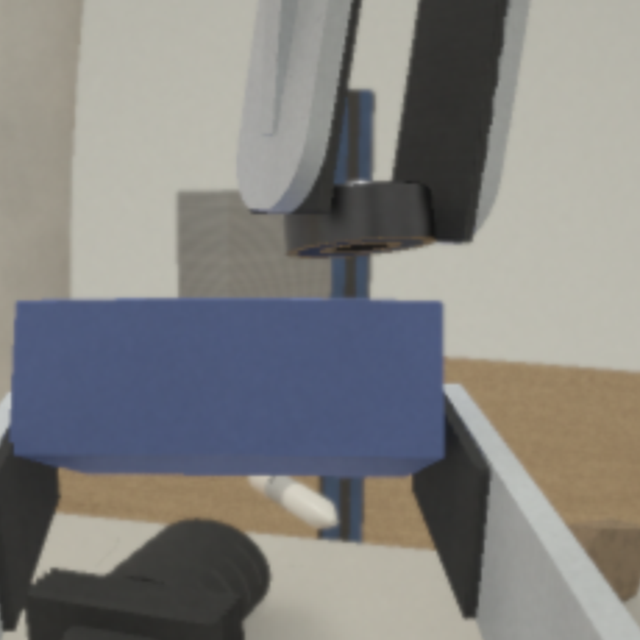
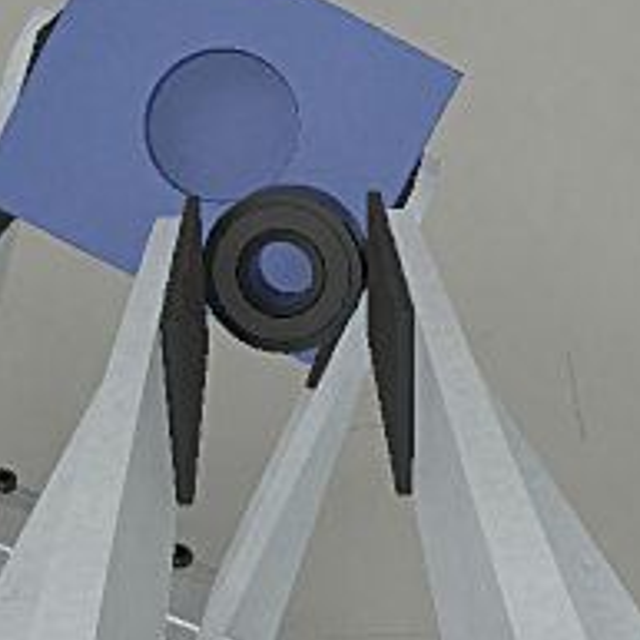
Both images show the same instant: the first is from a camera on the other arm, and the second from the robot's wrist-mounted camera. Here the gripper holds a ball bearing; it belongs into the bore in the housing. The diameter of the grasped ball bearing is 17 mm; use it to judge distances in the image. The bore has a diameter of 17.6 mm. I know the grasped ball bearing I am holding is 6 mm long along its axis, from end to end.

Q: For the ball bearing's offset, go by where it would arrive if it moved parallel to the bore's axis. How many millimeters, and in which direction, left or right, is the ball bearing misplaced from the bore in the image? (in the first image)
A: 13.6 mm, right
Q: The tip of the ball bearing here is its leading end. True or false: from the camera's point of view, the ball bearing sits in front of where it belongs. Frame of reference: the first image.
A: True
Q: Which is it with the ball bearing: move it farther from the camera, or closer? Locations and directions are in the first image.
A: Move it farther from the camera, 9.7 mm.
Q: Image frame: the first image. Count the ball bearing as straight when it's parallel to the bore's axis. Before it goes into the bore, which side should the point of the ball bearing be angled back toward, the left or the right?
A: It should be angled back toward the left.
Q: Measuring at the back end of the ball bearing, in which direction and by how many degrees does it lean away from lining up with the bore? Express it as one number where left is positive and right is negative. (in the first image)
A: +6°
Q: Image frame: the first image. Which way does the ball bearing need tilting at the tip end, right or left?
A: Left
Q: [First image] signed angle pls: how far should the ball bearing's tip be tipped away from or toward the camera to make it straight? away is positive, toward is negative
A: -9°
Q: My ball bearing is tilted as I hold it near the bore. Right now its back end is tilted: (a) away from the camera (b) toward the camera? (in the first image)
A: b
